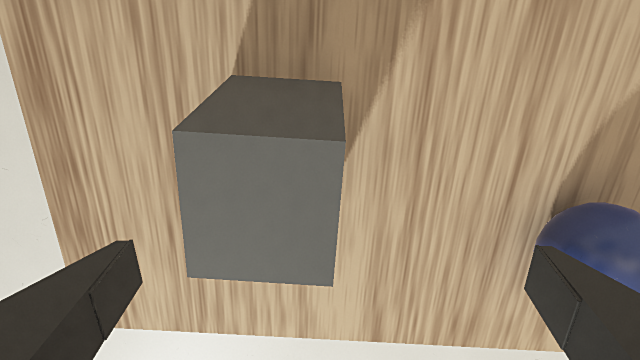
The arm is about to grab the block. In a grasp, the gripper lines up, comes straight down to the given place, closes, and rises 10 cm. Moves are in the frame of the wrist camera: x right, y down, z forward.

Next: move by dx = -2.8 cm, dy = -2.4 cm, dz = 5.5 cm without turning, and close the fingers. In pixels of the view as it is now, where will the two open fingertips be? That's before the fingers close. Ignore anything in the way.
(130, 177) and (392, 179)

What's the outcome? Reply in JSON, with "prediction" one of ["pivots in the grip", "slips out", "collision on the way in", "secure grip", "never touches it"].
{"prediction": "secure grip"}

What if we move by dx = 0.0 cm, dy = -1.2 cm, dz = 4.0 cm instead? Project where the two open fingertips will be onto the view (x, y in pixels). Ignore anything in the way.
(184, 207) and (474, 210)

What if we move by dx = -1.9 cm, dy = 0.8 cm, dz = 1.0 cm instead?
(91, 280) and (450, 286)

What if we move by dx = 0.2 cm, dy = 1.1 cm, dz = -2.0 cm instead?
(111, 324) and (583, 333)
